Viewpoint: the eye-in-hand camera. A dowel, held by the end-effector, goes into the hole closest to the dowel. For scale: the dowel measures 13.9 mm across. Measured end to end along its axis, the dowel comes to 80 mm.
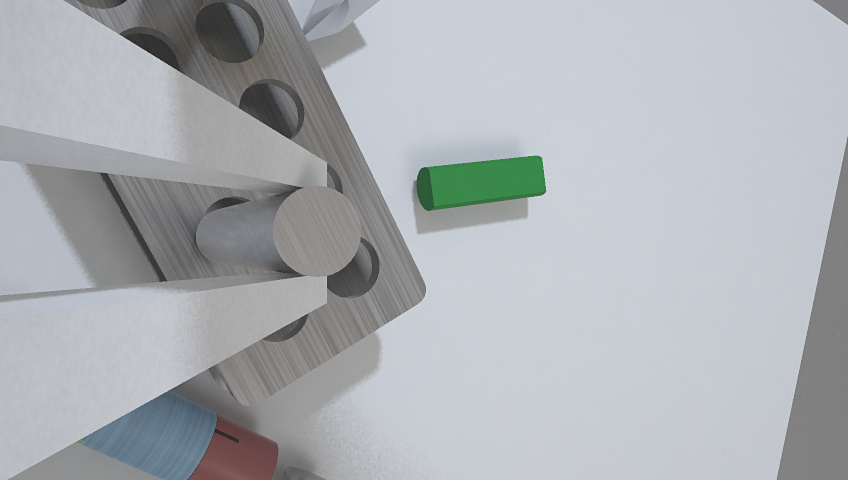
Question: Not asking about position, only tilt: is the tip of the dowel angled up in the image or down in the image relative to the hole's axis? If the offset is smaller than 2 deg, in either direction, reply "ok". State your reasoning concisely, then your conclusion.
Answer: Tip at (224, 236)
50 mm back along its center line: (271, 233)
If it were straight, that would be at (275, 230)
The difference has a component of 3.6 px down in the image
At about 5.29 px/mm, that's 3.6 / 5.29 = 0.7 mm
Its back end leans asin(0.7 / 50) = 1° that way, so its tip points up in the image
=> ok
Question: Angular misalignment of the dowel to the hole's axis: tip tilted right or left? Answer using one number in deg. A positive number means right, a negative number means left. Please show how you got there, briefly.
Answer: Tip at (224, 236)
50 mm back along its center line: (271, 233)
If it were straight, that would be at (275, 230)
The difference has a component of 3.7 px left
At about 5.23 px/mm, that's 3.7 / 5.23 = 0.7 mm
Its back end leans asin(0.7 / 50) = 1° that way, so its tip points right
=> 1
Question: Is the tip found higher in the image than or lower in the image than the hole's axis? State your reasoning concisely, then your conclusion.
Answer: Tip at (224, 236), hole at (235, 230)
Gap along the axis ≈ 2.5 mm
Pushed straight in, it lands at (222, 236)
Its miss has a component of 6.5 px down in the image
Scale that way ≈ 3.94 px/mm
Offset = 6.5 / 3.94 = 1.6 mm
=> Lower
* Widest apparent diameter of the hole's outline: 69 px
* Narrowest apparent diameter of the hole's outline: 67 px
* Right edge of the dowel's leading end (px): (252, 236)
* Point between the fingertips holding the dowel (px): (303, 232)
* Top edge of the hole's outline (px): (235, 196)
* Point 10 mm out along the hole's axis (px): (243, 229)
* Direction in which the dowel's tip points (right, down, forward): [-0.42, 0.01, 0.91]
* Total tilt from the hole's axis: 1 deg
